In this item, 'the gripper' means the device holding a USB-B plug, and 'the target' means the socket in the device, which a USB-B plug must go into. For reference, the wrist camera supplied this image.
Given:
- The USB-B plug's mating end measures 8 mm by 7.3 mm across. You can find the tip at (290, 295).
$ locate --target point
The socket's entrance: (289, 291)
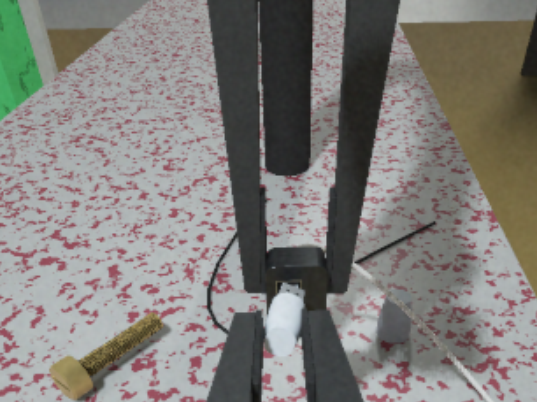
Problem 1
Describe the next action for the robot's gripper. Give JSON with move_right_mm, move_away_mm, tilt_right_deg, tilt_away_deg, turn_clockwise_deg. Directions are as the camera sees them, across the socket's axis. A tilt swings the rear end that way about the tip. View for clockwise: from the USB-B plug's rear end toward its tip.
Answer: {"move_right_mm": -0.4, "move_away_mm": 2.1, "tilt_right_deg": 5, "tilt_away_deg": 7, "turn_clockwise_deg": -22}

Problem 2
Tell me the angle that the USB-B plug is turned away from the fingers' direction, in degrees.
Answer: 7.4 degrees

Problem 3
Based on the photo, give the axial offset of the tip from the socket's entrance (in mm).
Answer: 6.9 mm

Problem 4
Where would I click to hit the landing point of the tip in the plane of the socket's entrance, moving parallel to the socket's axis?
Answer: (290, 285)

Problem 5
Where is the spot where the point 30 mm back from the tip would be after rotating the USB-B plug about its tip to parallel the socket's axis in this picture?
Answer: (291, 344)
